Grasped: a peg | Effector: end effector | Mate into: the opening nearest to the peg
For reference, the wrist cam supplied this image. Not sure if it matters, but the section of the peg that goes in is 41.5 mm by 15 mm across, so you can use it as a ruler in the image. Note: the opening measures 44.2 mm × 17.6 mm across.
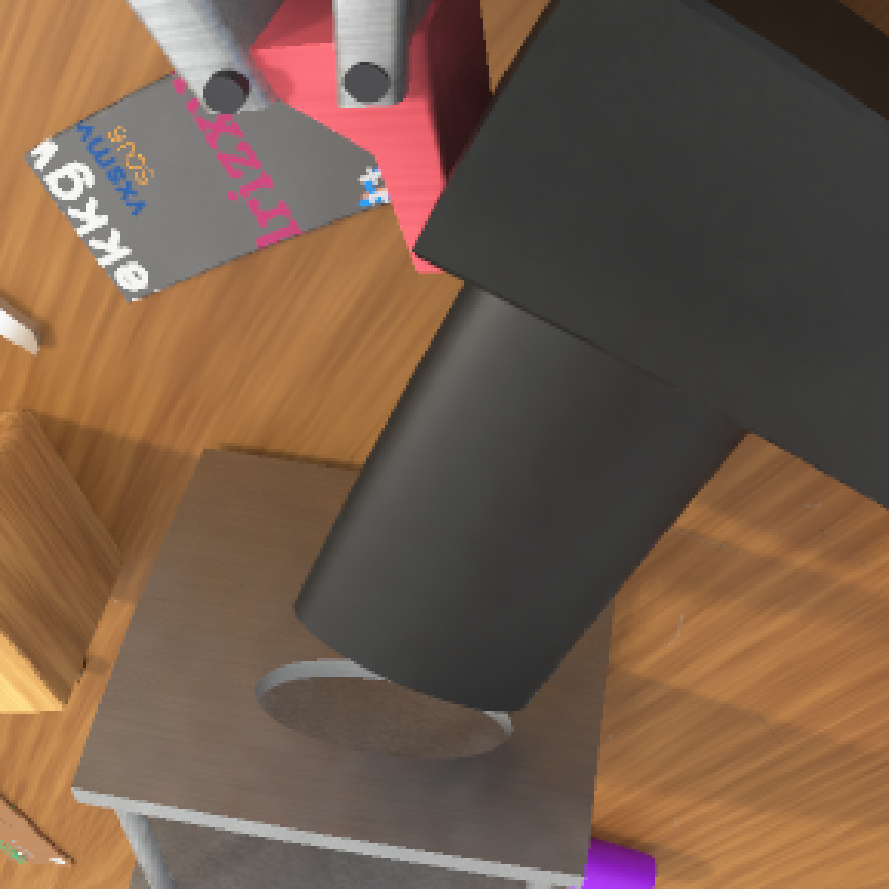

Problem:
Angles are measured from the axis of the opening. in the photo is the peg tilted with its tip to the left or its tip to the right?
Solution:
left
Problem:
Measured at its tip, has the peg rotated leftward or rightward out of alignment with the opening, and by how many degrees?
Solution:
Leftward, 21°
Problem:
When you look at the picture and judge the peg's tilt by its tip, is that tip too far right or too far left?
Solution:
The tip is too far left.
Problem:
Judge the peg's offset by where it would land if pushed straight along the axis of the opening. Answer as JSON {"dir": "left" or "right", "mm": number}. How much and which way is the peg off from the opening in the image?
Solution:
{"dir": "right", "mm": 5.0}
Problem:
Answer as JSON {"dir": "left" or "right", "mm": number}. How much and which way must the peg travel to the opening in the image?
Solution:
{"dir": "left", "mm": 5.0}
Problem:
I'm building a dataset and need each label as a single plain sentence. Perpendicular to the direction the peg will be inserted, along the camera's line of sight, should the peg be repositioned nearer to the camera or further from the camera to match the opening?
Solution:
It should be repositioned nearer to the camera.
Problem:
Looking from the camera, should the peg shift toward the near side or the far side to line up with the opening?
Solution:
Near side
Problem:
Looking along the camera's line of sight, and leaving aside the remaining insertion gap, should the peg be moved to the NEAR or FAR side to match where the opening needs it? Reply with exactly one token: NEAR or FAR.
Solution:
NEAR
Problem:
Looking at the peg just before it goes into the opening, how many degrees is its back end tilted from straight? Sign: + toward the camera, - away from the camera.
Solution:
-6°
